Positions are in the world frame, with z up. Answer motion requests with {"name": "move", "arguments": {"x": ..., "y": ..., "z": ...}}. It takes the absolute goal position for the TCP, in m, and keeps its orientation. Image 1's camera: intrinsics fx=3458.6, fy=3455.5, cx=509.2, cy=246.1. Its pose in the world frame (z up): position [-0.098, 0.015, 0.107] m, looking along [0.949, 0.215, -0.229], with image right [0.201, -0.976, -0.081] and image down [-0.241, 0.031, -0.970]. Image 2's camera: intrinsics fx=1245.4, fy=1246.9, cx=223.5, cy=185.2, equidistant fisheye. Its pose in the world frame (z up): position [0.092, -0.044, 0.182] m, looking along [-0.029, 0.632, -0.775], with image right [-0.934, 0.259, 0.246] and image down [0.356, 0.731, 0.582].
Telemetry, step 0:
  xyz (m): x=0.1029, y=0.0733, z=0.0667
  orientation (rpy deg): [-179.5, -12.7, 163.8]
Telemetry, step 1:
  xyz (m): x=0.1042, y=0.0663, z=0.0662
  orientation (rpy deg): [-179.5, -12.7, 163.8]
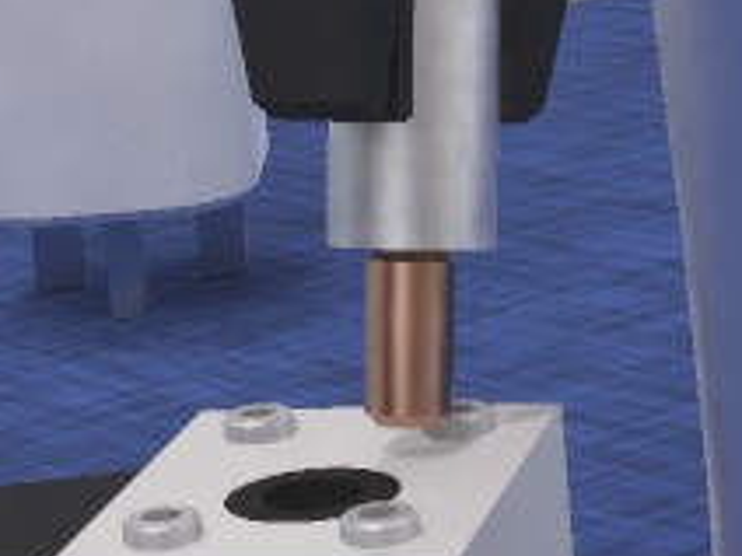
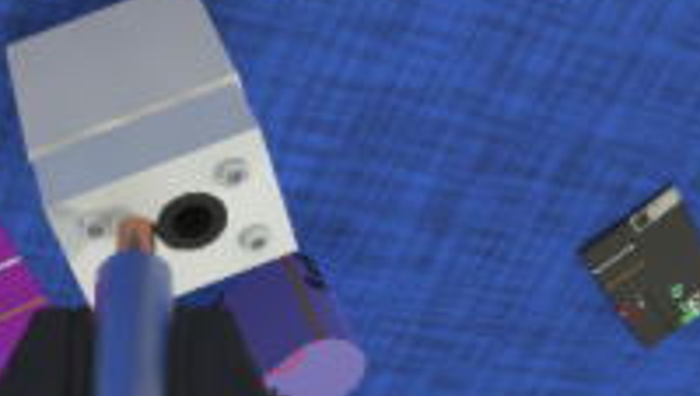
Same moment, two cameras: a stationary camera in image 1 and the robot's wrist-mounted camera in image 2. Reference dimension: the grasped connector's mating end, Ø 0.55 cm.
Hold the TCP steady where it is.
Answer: {"name": "move", "arguments": {"x": 0.1042, "y": 0.0663, "z": 0.0662}}

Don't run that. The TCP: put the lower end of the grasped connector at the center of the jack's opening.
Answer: {"name": "move", "arguments": {"x": 0.0968, "y": 0.0707, "z": 0.0642}}
